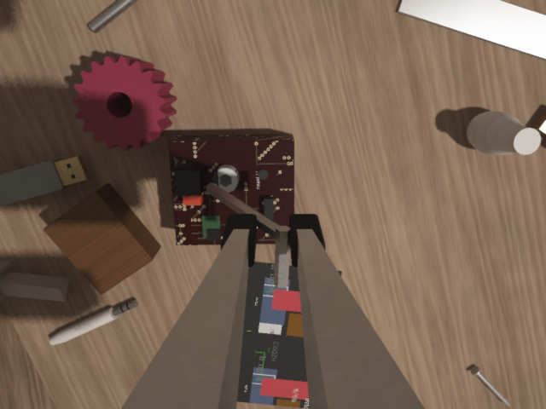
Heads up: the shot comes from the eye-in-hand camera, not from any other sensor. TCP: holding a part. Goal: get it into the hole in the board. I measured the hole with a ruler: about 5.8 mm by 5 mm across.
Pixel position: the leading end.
x=210, y=187
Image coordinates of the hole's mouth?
x=225, y=180
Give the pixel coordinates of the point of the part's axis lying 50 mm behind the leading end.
x=278, y=232
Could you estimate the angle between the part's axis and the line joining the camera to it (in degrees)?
32°
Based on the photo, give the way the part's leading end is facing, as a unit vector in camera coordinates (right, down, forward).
[-0.55, -0.32, 0.77]
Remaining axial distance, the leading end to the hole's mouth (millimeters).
Unclear when looking along the axis: probably 1 to 21 mm. A look from the side would help.
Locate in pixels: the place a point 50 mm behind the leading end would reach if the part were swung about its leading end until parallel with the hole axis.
x=189, y=226
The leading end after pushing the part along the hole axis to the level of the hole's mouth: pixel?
x=212, y=185
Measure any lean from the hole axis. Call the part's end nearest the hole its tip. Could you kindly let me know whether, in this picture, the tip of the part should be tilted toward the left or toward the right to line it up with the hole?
The tip should be tilted toward the right.
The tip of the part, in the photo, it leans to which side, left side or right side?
left
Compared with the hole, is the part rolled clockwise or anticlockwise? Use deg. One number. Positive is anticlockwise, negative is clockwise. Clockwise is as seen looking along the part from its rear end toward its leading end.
-1
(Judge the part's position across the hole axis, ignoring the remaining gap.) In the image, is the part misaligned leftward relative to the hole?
Yes
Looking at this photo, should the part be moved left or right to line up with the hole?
It should be moved right.
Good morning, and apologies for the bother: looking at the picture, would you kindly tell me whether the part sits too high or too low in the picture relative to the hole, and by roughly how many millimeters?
Too low, by 2.0 mm
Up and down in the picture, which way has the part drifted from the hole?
Down
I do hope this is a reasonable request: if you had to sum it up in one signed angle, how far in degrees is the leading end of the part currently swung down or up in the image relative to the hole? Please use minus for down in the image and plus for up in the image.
+6°
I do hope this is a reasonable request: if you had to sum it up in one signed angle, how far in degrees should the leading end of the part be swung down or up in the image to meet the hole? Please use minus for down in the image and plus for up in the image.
-6°
